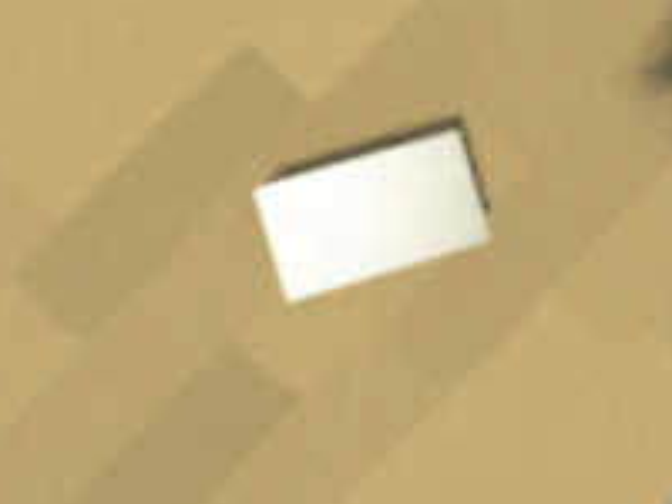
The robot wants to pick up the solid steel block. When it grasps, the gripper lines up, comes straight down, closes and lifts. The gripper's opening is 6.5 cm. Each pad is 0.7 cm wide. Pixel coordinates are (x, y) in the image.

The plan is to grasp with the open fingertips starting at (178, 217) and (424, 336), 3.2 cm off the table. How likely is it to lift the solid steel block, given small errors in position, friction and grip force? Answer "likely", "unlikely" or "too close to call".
unlikely
